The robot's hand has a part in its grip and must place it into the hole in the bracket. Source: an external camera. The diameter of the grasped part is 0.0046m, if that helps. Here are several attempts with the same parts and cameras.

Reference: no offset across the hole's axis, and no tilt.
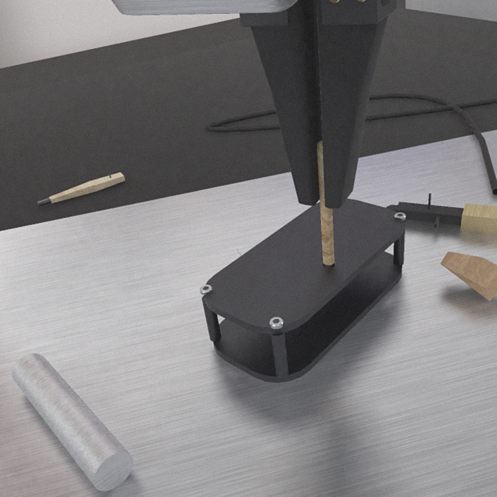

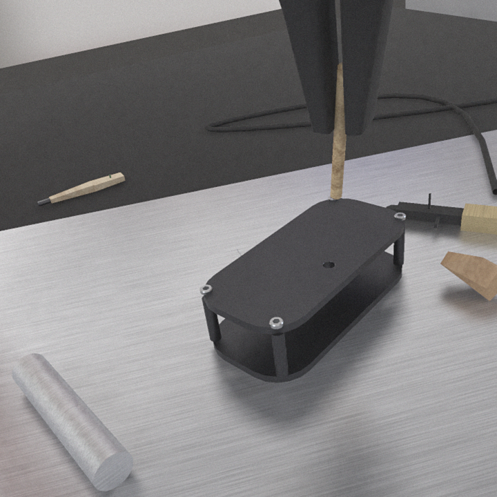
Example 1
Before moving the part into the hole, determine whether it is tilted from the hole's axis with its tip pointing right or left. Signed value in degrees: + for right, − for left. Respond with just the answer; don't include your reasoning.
-5
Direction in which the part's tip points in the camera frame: [0.04, 0.80, 0.59]
